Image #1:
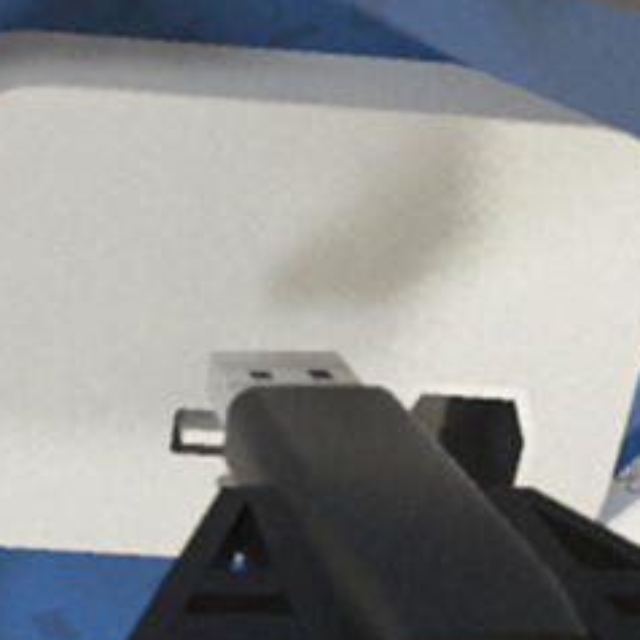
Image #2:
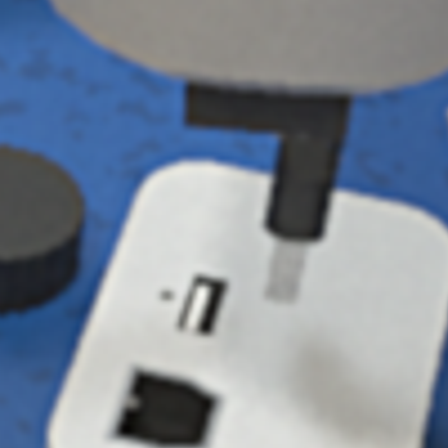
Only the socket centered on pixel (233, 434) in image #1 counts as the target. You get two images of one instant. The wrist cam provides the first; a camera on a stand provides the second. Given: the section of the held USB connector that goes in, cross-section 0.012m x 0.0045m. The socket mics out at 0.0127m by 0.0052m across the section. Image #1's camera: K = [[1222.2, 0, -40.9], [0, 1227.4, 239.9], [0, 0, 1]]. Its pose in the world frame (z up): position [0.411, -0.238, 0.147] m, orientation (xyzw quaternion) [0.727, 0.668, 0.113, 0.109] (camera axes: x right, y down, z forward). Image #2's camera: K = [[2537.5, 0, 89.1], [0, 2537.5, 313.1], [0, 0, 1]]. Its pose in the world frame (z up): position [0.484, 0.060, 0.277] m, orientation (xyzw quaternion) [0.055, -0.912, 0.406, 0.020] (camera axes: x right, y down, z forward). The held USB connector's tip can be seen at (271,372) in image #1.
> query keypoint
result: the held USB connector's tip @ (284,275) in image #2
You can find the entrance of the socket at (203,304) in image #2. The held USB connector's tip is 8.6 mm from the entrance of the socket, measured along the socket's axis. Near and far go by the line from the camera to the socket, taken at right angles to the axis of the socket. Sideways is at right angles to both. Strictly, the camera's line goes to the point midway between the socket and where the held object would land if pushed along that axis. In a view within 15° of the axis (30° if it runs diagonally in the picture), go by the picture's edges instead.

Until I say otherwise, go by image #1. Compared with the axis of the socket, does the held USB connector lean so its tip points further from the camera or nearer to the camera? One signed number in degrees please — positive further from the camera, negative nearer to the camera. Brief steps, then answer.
Tip at (271,372)
30 mm back along its center line: (387,545)
If it were straight, that would be at (384,551)
The difference has a component of 3.8 px nearer to the camera
At about 12.35 px/mm, that's 3.8 / 12.35 = 0.3 mm
Its tail end leans asin(0.3 / 30) = 1° that way, so its tip points further from the camera
So: 1
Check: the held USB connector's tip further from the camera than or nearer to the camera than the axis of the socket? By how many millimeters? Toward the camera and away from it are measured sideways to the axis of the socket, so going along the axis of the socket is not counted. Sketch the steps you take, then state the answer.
Image #1: tip at (271,372), socket at (233,434)
Image #2: tip at (284,275), socket at (203,304)
Let g be the gap along the axis, d the offset away from image #1's camera, and s the offset to the right in image #1
s ≈ 6.1 mm
In image #1 it looks -3.6 mm out along the axis: 0.5 g + 0.86 d - 0.04 s = -3.6
In image #2 it looks 5.7 mm out along the axis: 0.75 g - 0.32 d - 0.58 s = 5.7
Solving: g = 8.5 mm, d = -8.9 mm
So: 8.9 mm nearer
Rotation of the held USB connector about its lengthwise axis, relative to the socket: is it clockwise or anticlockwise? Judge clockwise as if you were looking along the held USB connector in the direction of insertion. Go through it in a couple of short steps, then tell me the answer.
Across its tip, its midline runs from (206,372) to (335,372)
Matched to the socket, that would run from (207,368) to (334,376)
So it's rolled about 4° anticlockwise
So: Anticlockwise
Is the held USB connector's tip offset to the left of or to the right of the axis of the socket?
Right
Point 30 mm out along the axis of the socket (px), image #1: (321,610)
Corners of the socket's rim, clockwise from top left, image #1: (175,407), (298,415), (290,461), (168,453)
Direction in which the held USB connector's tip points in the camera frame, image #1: [-0.03, -0.29, 0.96]
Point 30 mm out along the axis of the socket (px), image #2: (227,141)
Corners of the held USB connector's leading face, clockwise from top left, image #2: (274,245), (305,251), (295,306), (263,300)
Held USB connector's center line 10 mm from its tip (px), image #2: (295,222)
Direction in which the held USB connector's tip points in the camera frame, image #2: [-0.09, 0.73, 0.68]
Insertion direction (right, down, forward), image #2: [-0.08, 0.74, 0.67]
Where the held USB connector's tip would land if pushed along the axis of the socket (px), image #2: (276,320)
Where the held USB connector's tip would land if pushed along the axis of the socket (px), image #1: (248,336)
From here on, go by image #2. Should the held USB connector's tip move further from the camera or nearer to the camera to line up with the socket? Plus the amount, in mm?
0.9 mm further
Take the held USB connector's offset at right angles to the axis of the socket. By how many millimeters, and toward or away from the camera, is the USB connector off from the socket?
0.9 mm toward the camera.
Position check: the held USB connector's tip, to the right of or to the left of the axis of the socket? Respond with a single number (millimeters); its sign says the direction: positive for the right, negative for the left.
10.7
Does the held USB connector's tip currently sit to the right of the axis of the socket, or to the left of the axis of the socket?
Right
